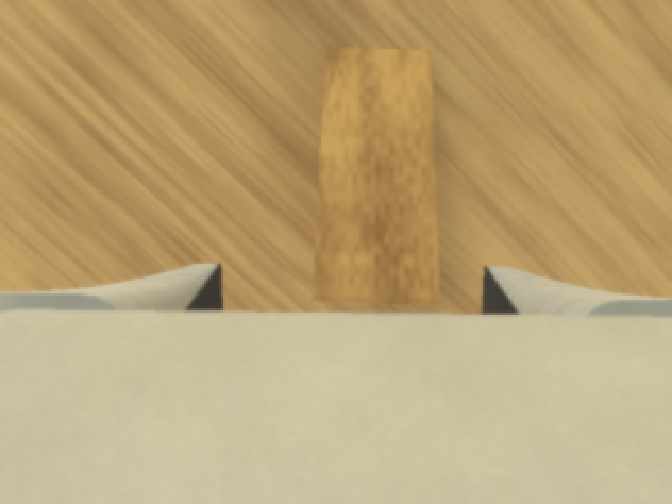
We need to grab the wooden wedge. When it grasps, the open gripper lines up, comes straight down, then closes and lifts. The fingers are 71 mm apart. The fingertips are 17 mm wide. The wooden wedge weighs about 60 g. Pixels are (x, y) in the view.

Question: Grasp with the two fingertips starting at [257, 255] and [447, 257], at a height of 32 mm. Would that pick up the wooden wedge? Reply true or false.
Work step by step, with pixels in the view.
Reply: Way in: clear.
The fingers overlap it by 17 mm from their tips.
Width at the pads: 44 mm
Once gripped, the pads press on it head-on.
Weight: about 60 g
Center of mass: [375, 190], 22 mm horizontally from the middle of where it's gripped
The pads can hold that.
Answer: true
